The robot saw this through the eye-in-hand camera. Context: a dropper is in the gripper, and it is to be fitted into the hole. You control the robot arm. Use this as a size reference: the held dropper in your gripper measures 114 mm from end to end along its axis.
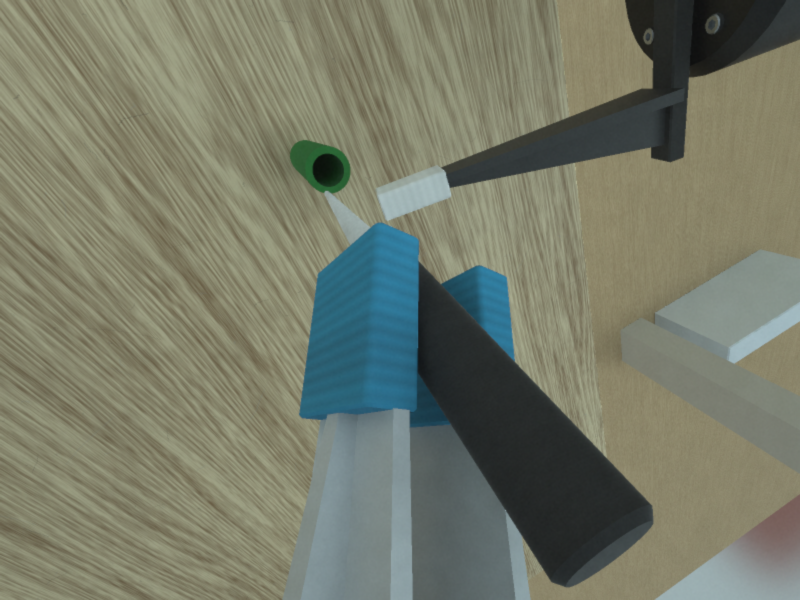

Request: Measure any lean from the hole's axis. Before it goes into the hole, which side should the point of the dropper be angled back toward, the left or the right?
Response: It should be angled back toward the right.
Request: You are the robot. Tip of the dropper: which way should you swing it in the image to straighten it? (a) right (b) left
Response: a
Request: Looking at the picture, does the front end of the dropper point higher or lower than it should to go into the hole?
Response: higher
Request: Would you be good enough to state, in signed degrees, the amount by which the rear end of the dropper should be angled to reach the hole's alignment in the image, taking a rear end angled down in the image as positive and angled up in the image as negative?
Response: -10°
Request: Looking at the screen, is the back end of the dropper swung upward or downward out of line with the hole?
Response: downward
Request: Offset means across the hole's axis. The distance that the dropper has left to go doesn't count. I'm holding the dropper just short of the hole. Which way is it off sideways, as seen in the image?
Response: Left.
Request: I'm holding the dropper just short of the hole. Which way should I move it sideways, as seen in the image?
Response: Right.
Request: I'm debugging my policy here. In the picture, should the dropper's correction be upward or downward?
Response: Upward
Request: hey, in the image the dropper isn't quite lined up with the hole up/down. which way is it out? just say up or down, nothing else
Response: down
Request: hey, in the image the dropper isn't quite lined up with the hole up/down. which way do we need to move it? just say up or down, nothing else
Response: up
